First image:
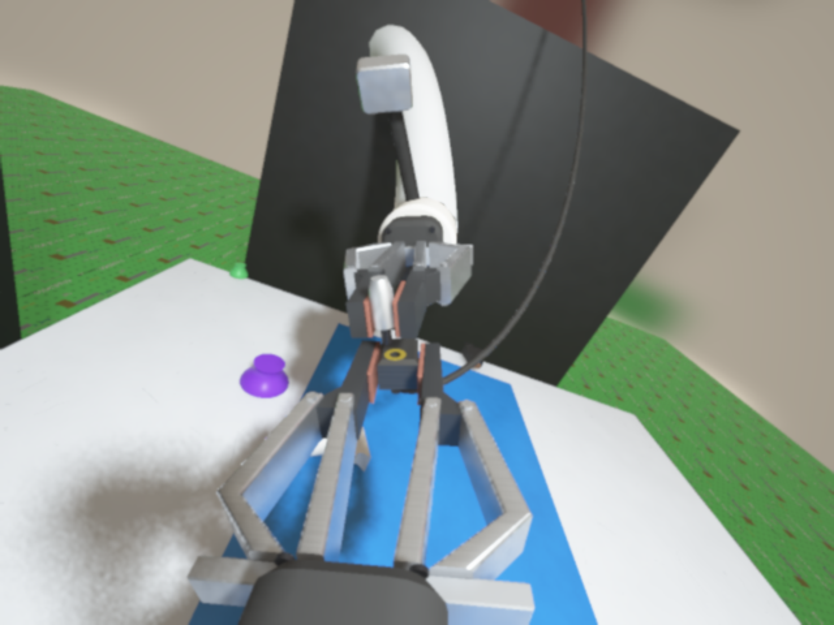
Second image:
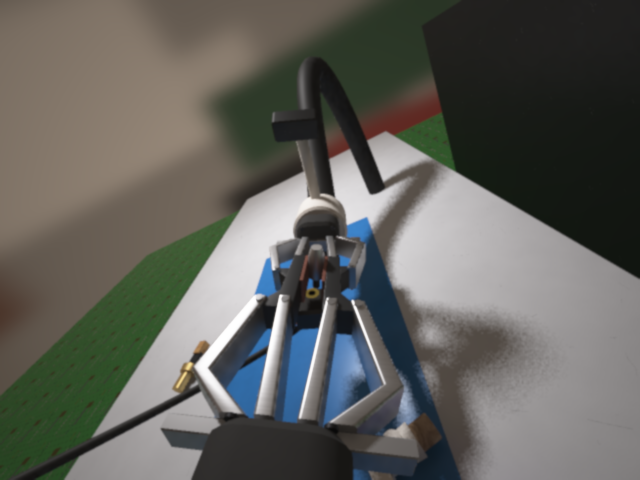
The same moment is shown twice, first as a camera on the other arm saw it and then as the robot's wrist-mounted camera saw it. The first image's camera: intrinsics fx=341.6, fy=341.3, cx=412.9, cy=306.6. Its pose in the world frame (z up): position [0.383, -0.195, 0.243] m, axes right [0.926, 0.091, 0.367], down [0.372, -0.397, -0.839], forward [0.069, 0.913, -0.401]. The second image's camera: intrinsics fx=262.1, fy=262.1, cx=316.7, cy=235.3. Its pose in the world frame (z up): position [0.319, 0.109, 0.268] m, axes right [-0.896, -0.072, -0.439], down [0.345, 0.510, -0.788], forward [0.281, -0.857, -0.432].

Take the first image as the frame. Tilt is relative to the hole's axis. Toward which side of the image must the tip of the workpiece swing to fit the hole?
Left

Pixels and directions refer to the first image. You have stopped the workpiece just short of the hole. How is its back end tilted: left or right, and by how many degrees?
Left, 5°

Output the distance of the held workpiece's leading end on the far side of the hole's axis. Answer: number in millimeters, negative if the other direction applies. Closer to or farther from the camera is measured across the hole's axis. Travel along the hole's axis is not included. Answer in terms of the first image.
0.9
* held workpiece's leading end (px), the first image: (387, 343)
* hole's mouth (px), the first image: (395, 354)
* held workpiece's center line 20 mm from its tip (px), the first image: (382, 308)
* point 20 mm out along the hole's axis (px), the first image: (394, 320)
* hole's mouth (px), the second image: (311, 293)
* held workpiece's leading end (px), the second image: (316, 286)
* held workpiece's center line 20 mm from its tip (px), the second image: (316, 265)
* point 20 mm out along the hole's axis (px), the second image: (309, 272)
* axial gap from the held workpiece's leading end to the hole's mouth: 6.3 mm
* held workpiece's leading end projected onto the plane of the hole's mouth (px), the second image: (316, 293)
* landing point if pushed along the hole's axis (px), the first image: (387, 353)

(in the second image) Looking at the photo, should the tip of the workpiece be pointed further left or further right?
It should be pointed further right.
